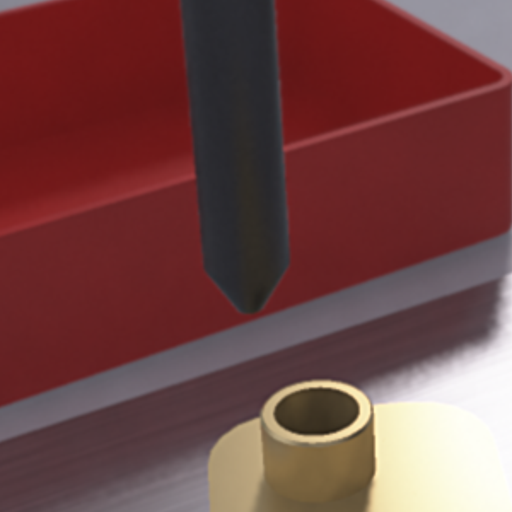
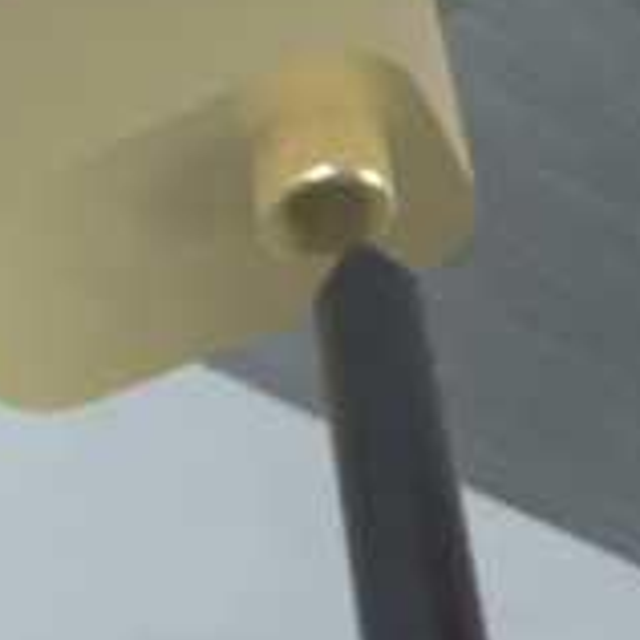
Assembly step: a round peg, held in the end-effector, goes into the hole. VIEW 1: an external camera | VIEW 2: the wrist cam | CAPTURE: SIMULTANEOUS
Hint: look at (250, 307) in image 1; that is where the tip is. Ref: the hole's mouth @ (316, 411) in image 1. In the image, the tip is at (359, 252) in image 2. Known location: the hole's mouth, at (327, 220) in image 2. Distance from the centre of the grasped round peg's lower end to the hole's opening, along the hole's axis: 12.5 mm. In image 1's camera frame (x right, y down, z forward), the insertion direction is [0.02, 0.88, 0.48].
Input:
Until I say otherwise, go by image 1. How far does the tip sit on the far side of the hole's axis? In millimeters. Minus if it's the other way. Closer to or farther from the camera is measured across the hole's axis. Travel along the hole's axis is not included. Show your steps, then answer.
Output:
Image 1: tip at (250, 307), hole at (316, 411)
Image 2: tip at (359, 252), hole at (327, 220)
Let g be the gap along the axis, d the offset away from image 1's camera, and s the offset to the right in image 1
s ≈ -7.2 mm
In image 1 it looks 12.8 mm out along the axis: 0.83 g + 0.56 d + 0.01 s = 12.8
In image 2 it looks 2.5 mm across the axis (right is positive): 0.96 d + 0.27 s = 2.5
Solving: g = 12.4 mm, d = 4.6 mm
So: 4.6
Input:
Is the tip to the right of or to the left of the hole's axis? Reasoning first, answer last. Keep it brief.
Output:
Tip at (250, 307), hole at (316, 411)
Gap along the axis ≈ 12.5 mm
Pushed straight in, it lands at (256, 394)
Its miss has a component of 59.2 px left
Scale that way ≈ 8.25 px/mm
Offset = 59.2 / 8.25 = 7.2 mm
So: Left
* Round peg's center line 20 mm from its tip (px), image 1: (238, 157)
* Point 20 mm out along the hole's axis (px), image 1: (308, 267)
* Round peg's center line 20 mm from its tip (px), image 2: (386, 419)
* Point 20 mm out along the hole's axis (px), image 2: (350, 371)
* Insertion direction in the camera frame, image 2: [-0.02, -0.86, 0.52]
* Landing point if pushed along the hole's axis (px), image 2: (343, 157)
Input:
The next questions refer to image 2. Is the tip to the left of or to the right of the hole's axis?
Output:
Right
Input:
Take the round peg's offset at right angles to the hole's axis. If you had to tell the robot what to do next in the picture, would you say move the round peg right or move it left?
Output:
I'd say move it left.
